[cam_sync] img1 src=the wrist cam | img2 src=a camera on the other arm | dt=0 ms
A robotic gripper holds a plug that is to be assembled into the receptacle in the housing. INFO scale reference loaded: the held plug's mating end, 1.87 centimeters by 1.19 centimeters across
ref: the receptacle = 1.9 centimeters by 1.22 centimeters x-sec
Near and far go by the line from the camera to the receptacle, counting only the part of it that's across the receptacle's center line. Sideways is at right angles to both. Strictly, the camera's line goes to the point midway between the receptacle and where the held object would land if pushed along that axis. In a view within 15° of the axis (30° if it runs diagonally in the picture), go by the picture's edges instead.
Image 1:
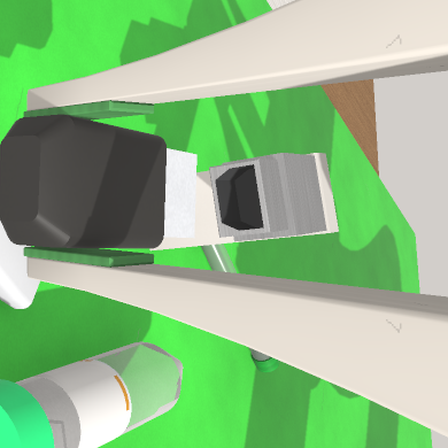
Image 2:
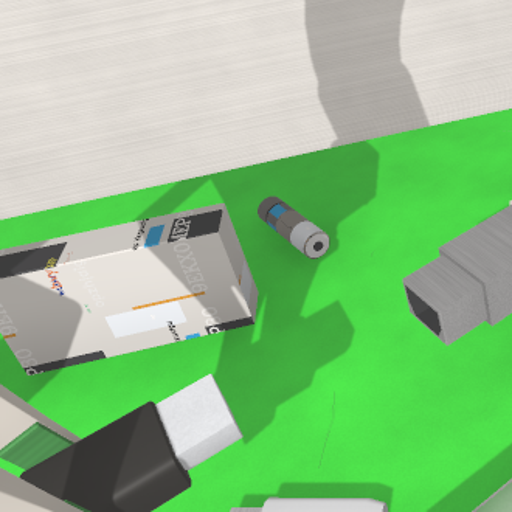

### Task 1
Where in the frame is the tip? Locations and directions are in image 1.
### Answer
[171, 195]
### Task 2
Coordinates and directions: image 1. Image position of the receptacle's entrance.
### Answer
[238, 198]
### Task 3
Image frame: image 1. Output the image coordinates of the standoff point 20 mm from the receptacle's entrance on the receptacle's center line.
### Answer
[211, 199]
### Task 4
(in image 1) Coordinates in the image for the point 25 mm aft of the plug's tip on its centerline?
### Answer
[111, 189]
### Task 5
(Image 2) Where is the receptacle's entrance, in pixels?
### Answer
[423, 312]
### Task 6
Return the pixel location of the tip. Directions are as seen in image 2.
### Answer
[229, 408]
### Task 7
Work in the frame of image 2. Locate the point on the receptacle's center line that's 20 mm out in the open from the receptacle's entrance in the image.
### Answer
[371, 345]
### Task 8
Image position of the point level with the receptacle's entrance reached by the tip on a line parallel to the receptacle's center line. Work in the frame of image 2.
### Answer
[418, 291]
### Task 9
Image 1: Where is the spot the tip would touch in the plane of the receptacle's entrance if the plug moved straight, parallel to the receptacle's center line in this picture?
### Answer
[268, 193]
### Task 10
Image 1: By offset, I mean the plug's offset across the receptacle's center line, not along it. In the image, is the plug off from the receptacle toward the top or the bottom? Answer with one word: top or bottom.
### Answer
top
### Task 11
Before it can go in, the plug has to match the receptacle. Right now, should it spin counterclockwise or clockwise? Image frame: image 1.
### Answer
counterclockwise
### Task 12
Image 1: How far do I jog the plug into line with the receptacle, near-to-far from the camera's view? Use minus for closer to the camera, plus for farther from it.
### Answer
+9 mm
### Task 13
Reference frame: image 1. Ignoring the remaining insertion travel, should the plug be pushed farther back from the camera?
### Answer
Yes.
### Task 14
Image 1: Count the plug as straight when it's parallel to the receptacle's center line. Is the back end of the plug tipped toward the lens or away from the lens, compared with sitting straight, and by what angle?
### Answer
Away from the lens, 3°
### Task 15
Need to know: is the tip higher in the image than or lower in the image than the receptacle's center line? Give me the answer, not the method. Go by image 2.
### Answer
Higher
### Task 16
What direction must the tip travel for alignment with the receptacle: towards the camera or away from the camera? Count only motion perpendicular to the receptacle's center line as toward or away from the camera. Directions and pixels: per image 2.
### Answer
Away
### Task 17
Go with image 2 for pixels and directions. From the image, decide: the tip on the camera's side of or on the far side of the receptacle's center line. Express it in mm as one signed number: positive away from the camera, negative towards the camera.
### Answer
-6
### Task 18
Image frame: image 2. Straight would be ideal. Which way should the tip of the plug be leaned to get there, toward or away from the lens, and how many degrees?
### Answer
Away from the lens, 5°
